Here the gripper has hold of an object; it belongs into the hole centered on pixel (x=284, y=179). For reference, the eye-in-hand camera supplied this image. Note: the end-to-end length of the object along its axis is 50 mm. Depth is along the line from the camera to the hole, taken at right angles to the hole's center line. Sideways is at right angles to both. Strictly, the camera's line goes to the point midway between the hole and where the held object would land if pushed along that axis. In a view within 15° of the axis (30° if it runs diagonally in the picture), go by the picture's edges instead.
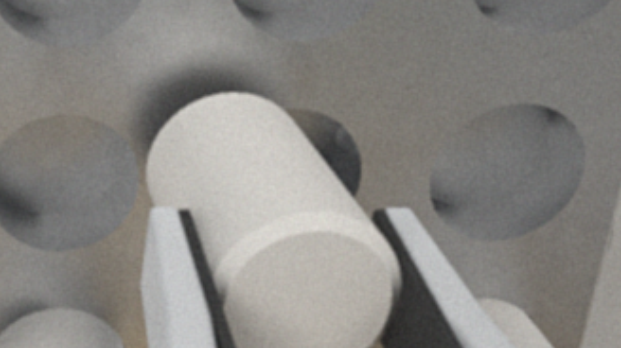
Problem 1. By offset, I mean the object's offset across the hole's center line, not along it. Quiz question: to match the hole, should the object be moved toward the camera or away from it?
Away from it

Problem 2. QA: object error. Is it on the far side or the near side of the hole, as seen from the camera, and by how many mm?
Near side, 13 mm

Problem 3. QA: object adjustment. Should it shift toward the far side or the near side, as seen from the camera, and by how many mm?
Far side, 13 mm

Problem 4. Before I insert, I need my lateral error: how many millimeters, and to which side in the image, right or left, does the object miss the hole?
8 mm, left

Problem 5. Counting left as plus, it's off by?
8 mm

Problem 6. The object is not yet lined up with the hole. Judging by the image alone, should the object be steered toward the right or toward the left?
Toward the right

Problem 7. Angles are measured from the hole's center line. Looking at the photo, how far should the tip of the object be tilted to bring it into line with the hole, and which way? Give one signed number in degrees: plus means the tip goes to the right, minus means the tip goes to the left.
2°
